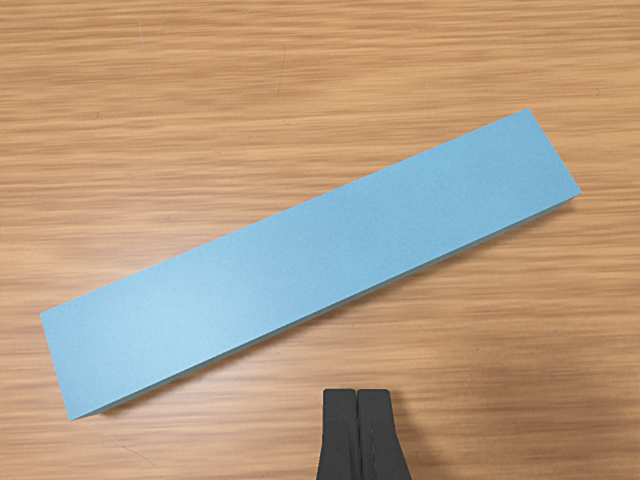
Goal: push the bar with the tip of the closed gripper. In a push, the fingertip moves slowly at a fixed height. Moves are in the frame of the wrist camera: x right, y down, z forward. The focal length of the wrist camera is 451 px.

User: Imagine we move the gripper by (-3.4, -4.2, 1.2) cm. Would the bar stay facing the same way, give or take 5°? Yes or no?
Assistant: No

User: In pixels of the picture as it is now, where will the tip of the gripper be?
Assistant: (223, 233)

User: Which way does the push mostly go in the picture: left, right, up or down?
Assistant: up

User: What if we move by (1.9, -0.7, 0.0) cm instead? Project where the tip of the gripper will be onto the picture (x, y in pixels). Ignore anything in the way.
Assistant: (436, 377)
